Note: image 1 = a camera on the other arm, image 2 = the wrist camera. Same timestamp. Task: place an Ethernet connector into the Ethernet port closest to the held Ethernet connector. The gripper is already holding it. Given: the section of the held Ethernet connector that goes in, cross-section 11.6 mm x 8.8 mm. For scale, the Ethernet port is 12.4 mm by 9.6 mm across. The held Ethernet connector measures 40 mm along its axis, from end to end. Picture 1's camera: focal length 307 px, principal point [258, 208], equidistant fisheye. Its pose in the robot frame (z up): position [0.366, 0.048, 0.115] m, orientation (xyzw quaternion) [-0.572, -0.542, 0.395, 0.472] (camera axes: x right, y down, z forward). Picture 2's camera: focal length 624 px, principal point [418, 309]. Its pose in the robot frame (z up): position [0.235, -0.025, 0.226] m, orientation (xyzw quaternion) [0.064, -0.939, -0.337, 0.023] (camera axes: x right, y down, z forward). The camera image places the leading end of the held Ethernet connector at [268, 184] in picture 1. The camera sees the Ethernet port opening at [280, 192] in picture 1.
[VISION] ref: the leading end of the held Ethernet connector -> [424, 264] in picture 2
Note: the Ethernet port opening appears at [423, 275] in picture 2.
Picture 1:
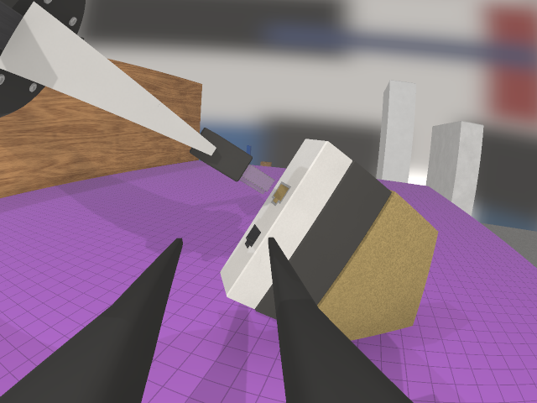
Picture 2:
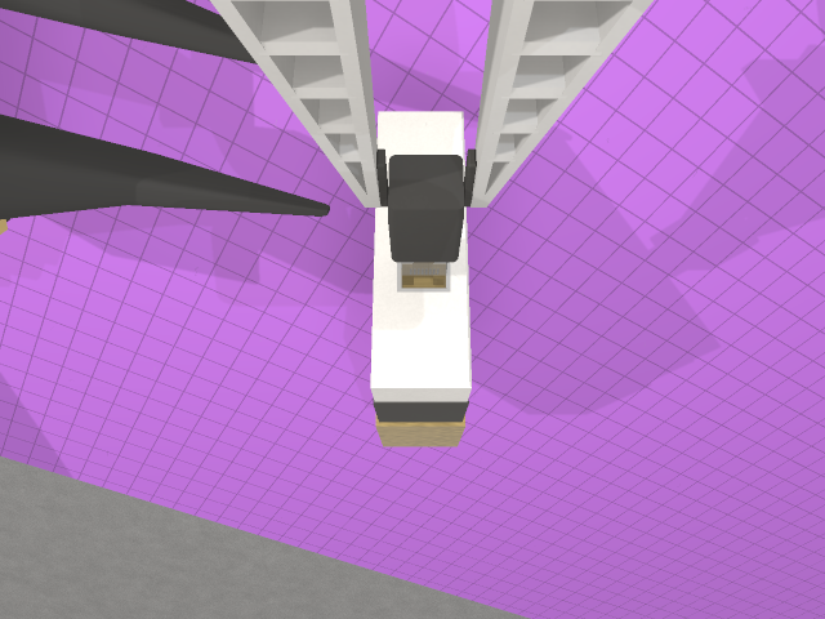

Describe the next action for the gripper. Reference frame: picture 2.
It's lined up and straight, so guide it straight in.
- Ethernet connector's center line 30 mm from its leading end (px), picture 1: [215, 151]
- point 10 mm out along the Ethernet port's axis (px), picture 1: [264, 181]
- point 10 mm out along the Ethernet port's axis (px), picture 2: [424, 260]
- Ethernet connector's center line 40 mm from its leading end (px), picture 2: [426, 181]
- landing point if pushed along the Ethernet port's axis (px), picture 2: [423, 275]
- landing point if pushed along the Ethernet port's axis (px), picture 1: [280, 192]
